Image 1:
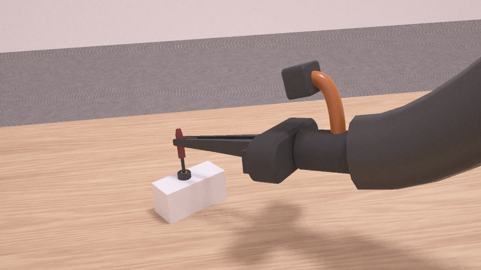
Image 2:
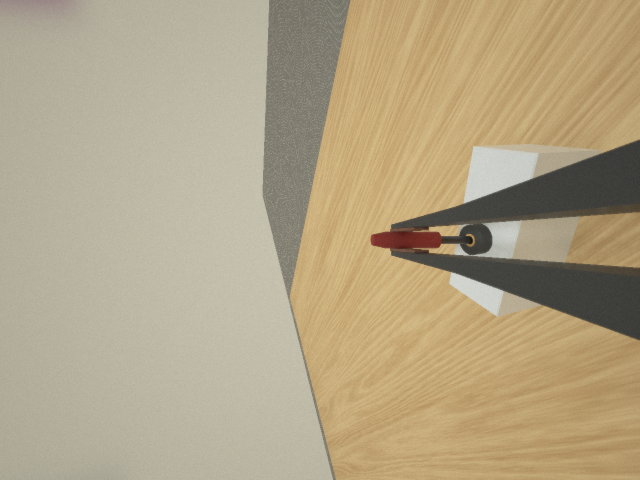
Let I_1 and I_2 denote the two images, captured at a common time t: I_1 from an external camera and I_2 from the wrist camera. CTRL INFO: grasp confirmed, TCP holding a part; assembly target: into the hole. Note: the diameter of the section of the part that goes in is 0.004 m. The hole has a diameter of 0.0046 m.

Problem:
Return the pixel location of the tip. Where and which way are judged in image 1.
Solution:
(184, 171)

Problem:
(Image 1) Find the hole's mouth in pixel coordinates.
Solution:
(184, 172)

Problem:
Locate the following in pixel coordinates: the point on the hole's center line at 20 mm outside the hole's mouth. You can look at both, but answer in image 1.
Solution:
(182, 157)

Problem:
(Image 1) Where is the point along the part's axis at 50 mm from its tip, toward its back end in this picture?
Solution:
(178, 130)

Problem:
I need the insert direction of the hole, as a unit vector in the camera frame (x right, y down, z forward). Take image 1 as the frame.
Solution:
[0.04, 0.91, 0.41]

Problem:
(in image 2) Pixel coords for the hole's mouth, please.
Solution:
(469, 240)

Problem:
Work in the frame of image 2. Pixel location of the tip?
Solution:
(469, 240)

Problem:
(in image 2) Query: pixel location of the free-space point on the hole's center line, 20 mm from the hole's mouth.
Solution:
(437, 245)

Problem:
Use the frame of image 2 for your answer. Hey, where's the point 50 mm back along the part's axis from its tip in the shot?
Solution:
(376, 240)

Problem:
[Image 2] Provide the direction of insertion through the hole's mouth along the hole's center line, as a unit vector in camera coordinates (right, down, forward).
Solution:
[0.95, -0.12, 0.30]

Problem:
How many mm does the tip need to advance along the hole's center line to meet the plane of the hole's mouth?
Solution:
0 mm

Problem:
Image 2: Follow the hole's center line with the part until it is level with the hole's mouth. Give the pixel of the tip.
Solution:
(469, 239)

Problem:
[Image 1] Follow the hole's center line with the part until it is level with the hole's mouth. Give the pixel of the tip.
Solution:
(184, 172)

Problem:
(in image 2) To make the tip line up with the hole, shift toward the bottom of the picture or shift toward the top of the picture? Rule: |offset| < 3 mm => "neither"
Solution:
neither

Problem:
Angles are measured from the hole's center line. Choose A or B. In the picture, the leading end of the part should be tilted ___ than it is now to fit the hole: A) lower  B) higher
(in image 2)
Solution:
B

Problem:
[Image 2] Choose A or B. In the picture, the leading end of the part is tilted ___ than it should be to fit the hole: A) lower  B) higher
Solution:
A

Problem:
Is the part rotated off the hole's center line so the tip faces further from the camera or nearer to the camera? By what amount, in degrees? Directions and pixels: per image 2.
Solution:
nearer, 7°

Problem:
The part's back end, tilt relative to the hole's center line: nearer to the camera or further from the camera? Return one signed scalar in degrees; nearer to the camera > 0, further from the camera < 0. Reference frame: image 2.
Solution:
-7

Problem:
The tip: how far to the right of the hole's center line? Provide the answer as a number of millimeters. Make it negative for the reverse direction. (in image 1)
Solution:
0
